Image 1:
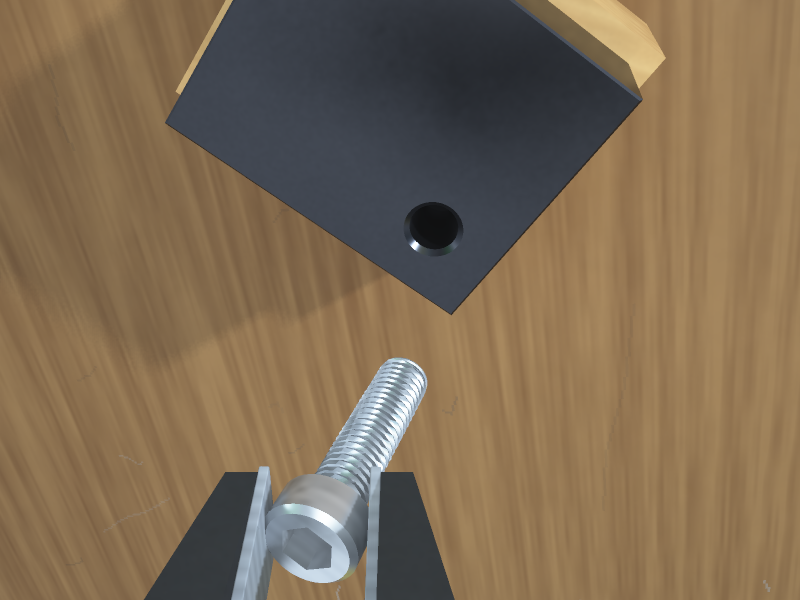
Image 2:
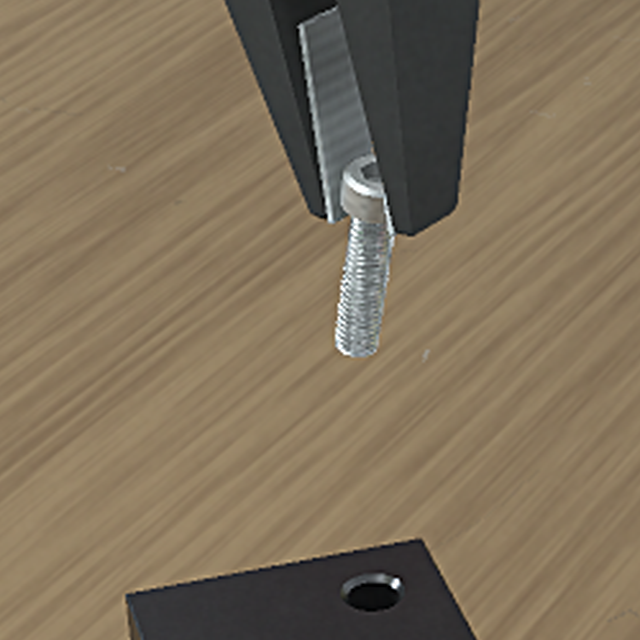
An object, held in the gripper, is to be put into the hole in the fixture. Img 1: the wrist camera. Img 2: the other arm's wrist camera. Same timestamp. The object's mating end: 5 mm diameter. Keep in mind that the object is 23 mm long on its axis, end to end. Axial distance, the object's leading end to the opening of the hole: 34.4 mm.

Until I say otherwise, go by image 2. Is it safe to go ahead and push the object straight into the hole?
Not yet. Swing the object's back end 8° to the left and 7° away from the viewer, pivoting on its leading end. Shift the object 1 mm to the right. Then guide it straight in.
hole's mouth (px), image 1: [433, 229]
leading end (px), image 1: [403, 377]
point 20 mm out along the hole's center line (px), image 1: [416, 307]
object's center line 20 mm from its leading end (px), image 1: [321, 522]
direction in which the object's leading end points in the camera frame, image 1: [0.32, -0.48, 0.82]
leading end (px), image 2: [356, 345]
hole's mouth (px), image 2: [372, 592]
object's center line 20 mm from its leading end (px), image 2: [376, 195]
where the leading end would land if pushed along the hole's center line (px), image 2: [367, 593]
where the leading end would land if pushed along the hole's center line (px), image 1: [436, 225]
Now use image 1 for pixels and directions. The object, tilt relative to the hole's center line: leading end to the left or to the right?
right
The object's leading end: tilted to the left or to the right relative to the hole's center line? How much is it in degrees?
right, 11°
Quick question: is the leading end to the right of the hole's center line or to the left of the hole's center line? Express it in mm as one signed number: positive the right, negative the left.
0
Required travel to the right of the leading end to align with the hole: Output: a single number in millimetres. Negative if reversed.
0
